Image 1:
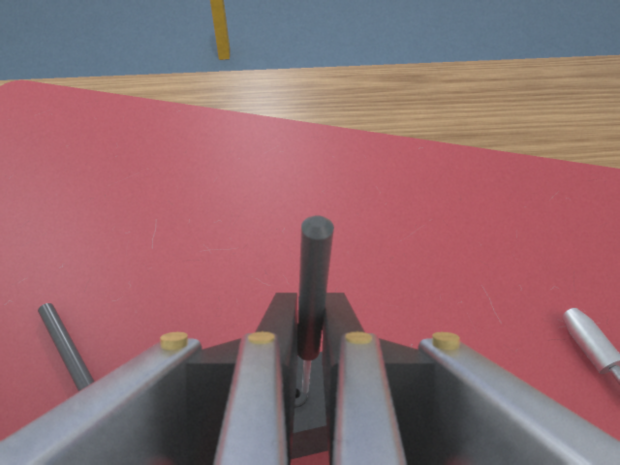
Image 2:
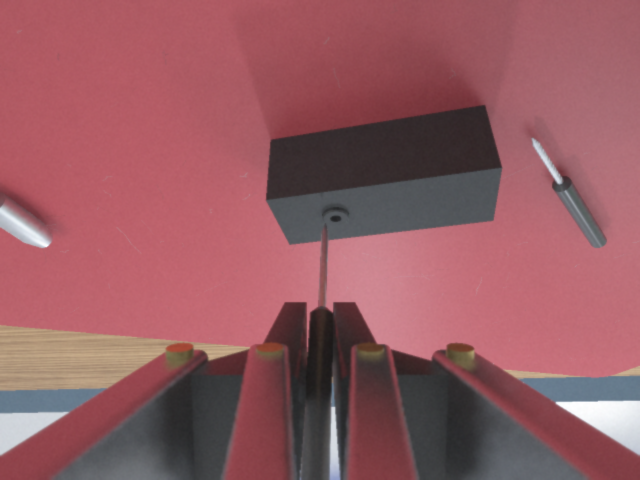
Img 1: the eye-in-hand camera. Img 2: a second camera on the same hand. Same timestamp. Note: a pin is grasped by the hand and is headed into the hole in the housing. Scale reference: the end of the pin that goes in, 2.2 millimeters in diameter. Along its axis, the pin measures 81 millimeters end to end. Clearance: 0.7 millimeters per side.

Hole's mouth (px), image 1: (295, 393)
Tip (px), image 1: (305, 394)
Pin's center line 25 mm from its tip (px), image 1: (307, 357)
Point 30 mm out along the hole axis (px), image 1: (293, 347)
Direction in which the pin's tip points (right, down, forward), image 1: [-0.04, 0.68, 0.74]
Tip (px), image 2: (325, 223)
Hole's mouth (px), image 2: (335, 218)
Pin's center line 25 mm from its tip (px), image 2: (322, 298)
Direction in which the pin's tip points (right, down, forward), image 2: [0.04, -0.83, 0.55]
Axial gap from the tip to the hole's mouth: 3 mm
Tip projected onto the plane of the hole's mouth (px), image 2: (325, 215)
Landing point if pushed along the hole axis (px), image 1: (305, 397)
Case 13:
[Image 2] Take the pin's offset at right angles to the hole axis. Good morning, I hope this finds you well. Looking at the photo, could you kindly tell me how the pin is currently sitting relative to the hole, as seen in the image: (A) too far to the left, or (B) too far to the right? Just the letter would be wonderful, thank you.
A
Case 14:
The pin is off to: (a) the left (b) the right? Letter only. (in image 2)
a
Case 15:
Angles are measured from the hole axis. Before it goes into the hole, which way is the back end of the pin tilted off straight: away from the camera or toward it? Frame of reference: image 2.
The back end is tilted 2° toward the camera.
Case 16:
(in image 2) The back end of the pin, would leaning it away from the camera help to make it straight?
Yes
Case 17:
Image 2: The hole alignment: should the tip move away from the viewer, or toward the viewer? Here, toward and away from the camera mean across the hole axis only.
Away
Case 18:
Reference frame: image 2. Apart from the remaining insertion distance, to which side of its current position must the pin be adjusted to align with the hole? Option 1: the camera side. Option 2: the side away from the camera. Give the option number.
2
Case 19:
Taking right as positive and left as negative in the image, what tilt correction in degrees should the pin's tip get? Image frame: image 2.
-2°
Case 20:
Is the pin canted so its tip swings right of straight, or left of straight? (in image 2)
Right
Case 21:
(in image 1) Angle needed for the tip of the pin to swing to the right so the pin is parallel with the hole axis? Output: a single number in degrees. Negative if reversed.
+2
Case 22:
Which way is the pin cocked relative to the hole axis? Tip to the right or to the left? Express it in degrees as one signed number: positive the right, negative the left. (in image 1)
-2
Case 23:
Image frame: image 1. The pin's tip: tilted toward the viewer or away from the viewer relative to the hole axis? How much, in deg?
2° away
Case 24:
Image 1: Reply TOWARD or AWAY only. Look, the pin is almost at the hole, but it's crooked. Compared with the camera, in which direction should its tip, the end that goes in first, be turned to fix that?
TOWARD
